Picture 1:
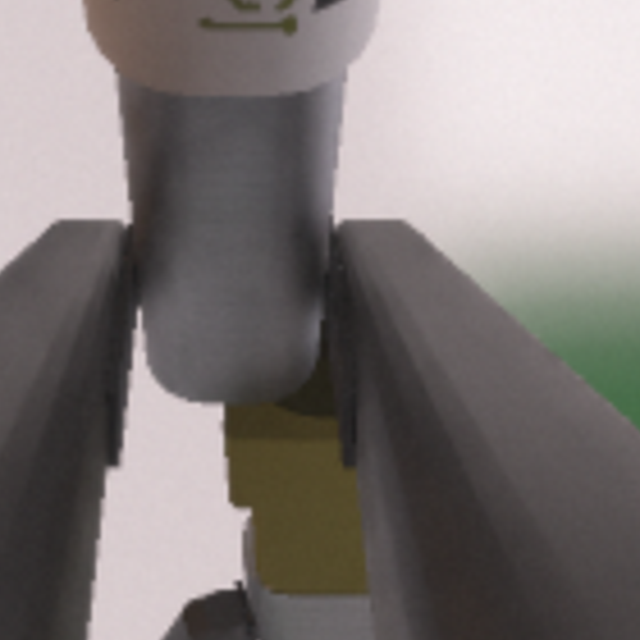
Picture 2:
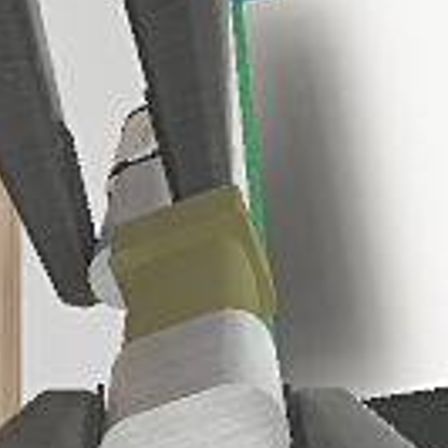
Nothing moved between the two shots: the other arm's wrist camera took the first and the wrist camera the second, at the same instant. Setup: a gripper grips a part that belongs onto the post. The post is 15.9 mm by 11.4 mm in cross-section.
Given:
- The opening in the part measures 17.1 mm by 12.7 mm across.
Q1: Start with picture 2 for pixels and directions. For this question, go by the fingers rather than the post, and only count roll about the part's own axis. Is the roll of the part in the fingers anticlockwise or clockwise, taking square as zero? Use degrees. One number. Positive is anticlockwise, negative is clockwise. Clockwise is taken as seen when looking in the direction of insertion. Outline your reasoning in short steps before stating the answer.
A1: Across its leading end, its midline runs from (130, 273) to (255, 228)
Square in the fingers, that would run from (126, 251) to (259, 250)
So it's rolled about 20° anticlockwise
Answer: 20
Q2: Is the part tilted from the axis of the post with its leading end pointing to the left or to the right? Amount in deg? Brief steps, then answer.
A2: Leading end at (192, 251)
50 mm back along its center line: (193, 348)
If it were straight, that would be at (185, 357)
The difference has a component of 6.3 px to the right
At about 7.55 px/mm, that's 6.3 / 7.55 = 0.8 mm
Its back end leans asin(0.8 / 50) = 1° that way, so its leading end points to the left
Answer: Left, 1°
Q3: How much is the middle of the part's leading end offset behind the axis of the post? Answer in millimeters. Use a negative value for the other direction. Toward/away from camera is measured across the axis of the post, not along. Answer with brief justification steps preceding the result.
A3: Picture 2: leading end at (192, 251), post at (135, 272)
Picture 1: leading end at (343, 352), post at (231, 345)
Let g be the gap along the axis, d the offset away from picture 2's camera, and s the offset to the right in picture 2
s ≈ 8.9 mm
In picture 2 it looks -5.2 mm out along the axis: 0.3 g + 0.95 d - 0.06 s = -5.2
In picture 1 it looks 0.7 mm out along the axis: 0.38 g - 0.83 d - 0.42 s = 0.7
Solving: g = 0.6 mm, d = -5.1 mm
Answer: -5.1
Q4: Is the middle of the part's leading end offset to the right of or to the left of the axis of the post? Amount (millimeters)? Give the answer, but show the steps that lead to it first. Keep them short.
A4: Leading end at (192, 251), post at (135, 272)
Gap along the axis ≈ 0.6 mm
Pushed straight on, it lands at (192, 250)
Its miss has a component of 53.7 px to the right
Scale that way ≈ 6.03 px/mm
Offset = 53.7 / 6.03 = 8.9 mm
Answer: Right, 8.9 mm
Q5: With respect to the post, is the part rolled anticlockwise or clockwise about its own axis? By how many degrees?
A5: Anticlockwise, 1°
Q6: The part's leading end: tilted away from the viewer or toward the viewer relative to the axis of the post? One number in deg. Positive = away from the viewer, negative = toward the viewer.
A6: 2
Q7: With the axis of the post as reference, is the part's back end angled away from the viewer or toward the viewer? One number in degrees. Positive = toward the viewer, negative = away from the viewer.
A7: 2
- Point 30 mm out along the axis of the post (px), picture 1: (231, 452)
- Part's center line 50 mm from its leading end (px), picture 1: (333, 523)
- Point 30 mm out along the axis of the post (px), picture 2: (124, 332)
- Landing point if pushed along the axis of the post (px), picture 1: (343, 350)
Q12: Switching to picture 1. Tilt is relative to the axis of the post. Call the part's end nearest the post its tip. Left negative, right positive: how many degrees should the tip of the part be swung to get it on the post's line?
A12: 2°
